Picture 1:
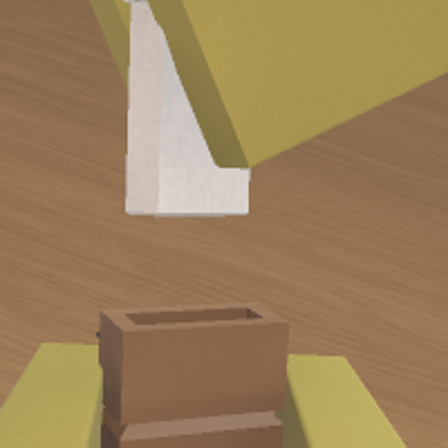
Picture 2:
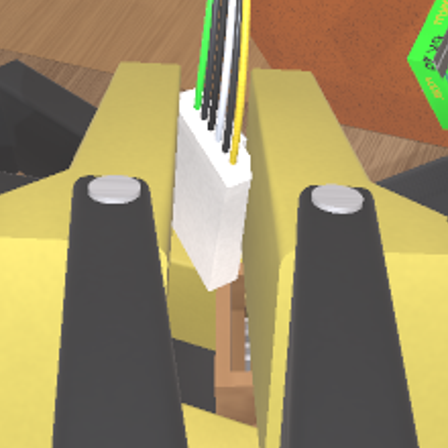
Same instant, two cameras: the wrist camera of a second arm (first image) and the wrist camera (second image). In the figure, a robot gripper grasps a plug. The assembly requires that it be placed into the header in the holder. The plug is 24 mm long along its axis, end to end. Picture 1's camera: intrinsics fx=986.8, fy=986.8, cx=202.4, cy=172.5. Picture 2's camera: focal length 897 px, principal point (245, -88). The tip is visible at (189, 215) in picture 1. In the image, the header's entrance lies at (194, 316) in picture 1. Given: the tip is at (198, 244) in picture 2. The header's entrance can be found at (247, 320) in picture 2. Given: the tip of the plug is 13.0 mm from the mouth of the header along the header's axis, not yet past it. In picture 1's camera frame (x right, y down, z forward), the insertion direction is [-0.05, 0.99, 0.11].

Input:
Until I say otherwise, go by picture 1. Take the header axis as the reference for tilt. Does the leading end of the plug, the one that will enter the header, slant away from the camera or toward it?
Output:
toward

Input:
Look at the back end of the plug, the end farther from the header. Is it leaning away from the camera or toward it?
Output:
Away

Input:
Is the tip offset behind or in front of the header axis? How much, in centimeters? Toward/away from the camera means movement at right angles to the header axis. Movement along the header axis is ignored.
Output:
In front, 0.8 cm

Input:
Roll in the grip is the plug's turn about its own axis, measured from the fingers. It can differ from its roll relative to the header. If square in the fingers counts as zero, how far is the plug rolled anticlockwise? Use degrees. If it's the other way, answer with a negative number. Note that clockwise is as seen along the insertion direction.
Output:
29

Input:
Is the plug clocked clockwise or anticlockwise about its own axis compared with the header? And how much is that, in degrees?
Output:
Anticlockwise, 29°

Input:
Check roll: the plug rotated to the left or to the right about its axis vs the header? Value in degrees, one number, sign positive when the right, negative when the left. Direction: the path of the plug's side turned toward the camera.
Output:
29

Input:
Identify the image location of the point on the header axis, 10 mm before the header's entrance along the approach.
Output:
(198, 231)

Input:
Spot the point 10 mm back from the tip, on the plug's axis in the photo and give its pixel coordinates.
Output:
(191, 121)

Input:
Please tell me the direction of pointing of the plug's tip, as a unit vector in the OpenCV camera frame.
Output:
[-0.02, 1.00, -0.02]

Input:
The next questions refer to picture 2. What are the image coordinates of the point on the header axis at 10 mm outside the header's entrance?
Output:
(246, 279)

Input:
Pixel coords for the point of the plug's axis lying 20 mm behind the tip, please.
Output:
(211, 153)

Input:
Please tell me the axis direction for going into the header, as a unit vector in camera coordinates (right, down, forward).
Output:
[0.01, 0.84, 0.55]

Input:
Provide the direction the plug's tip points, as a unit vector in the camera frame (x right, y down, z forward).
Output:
[-0.12, 0.82, 0.57]

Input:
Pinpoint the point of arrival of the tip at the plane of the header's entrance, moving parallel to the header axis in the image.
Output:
(201, 297)

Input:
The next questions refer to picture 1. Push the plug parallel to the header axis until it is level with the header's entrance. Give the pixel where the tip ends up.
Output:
(184, 333)
